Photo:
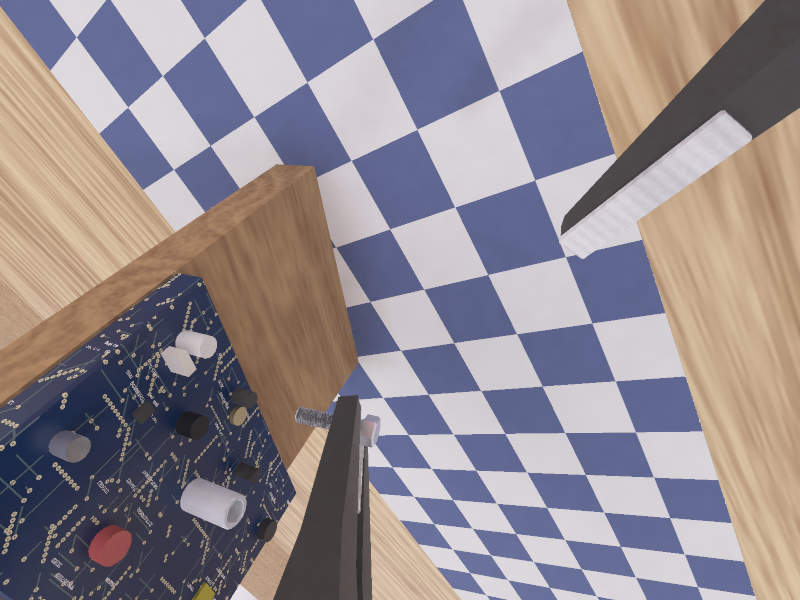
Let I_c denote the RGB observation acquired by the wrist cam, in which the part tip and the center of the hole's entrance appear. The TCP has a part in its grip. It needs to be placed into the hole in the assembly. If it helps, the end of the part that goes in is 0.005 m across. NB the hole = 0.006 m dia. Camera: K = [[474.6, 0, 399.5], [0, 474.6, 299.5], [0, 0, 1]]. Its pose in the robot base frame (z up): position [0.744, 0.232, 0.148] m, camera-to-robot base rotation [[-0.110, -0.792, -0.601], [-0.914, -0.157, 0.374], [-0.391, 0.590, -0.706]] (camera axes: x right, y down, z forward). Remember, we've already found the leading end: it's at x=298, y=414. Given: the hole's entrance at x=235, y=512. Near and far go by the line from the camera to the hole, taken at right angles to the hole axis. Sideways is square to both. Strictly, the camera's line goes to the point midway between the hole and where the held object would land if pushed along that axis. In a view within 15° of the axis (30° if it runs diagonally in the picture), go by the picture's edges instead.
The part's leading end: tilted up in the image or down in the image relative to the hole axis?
Down

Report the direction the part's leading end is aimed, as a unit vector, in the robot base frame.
[0.12, 0.98, 0.15]

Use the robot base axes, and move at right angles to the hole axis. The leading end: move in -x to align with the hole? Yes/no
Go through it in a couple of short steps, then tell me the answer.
Move down in the image ≈ 30.2 mm, along [-0.43, 0.00, 0.90]
Move away from the camera ≈ -2.9 mm, along [-0.90, 0.00, -0.43]
x: 30.2 × -0.43 + -2.9 × -0.9 = -10.4 mm
Final answer: Yes

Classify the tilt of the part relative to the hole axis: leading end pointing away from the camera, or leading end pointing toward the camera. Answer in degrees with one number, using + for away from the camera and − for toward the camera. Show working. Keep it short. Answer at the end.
Leading end at x=298, y=414
20 mm back along its center line: x=361, y=428
If it were straight, that would be at x=356, y=431
The difference has a component of 4.9 px away from the camera
At about 1.41 px/mm, that's 4.9 / 1.41 = 3.5 mm
Its rear end leans asin(3.5 / 20) = 10° that way, so its leading end points toward the camera
Final answer: -10

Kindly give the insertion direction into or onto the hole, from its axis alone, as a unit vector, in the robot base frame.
[0.00, 1.00, 0.00]

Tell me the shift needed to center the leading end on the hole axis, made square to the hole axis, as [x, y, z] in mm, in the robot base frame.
[-10.3, 0.0, 28.5]

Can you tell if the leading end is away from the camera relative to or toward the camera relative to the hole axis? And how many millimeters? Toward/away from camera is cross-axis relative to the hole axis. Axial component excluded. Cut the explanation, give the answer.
Away, 2.9 mm

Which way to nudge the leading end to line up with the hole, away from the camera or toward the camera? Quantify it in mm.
Toward, 2.9 mm

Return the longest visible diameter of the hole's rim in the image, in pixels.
25 px

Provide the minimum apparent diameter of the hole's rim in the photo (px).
12 px

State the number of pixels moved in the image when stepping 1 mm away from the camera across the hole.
2.0

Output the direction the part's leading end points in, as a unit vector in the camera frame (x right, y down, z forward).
[-0.97, -0.16, 0.19]

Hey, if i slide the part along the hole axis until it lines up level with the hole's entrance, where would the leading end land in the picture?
x=284, y=410
